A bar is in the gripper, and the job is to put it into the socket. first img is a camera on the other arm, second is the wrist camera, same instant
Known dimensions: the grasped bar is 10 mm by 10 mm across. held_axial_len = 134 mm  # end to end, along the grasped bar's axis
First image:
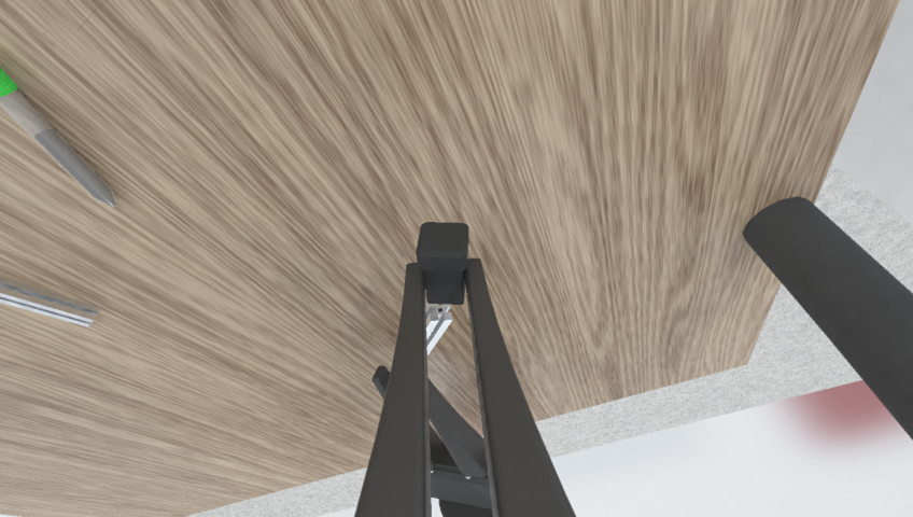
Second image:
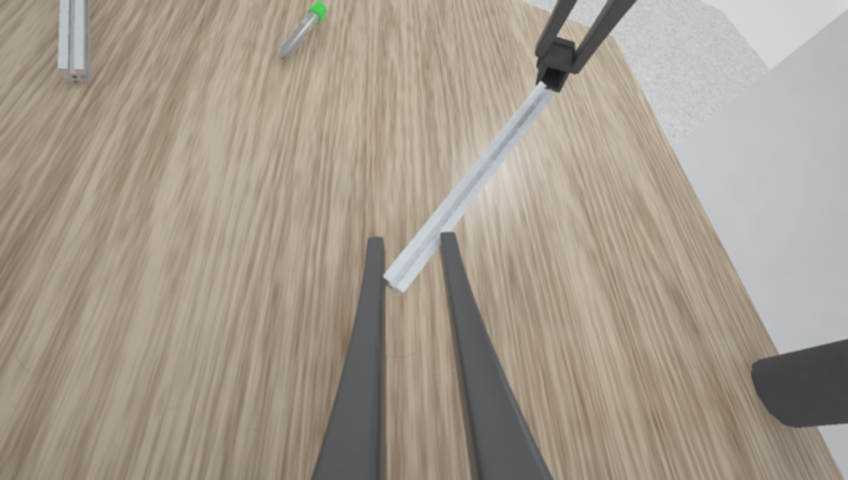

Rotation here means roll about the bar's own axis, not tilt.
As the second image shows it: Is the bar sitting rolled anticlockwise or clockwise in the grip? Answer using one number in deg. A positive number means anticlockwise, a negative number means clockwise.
-20
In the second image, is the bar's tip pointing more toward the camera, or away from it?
Away
